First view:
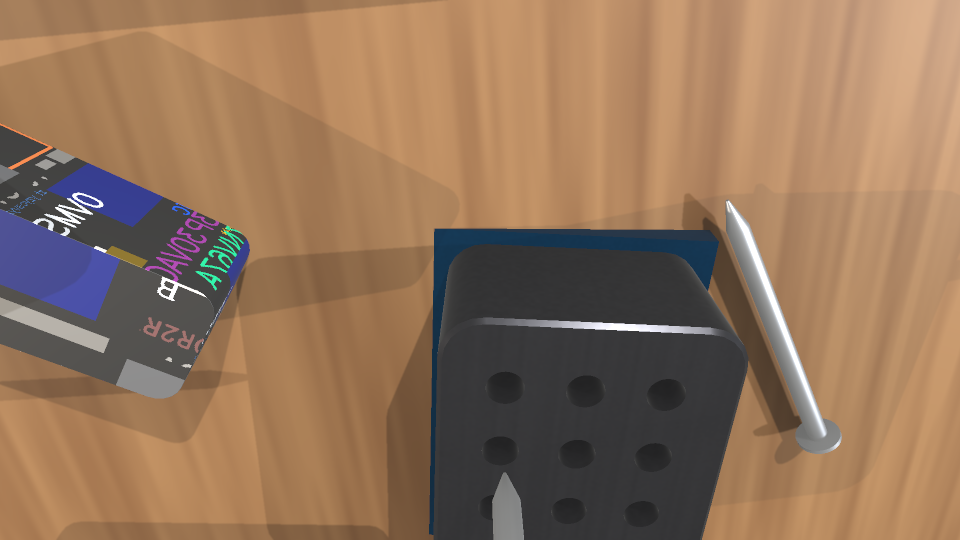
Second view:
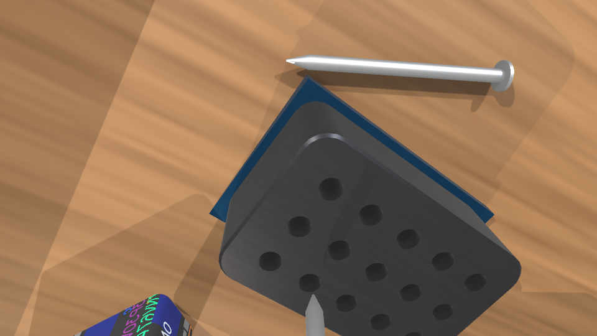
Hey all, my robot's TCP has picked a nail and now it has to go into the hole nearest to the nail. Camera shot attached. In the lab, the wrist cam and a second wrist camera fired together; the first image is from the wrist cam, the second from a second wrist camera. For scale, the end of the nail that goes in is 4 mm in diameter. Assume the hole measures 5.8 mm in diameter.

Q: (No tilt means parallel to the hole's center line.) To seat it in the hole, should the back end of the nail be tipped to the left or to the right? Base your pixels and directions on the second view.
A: right
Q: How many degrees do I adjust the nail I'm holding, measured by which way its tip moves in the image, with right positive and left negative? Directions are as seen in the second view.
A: -3°
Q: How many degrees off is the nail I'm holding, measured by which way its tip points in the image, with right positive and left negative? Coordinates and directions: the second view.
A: 3°
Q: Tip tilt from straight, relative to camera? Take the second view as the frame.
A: 3° away from the camera.
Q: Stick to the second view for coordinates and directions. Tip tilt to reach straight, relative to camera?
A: 3° toward the camera.
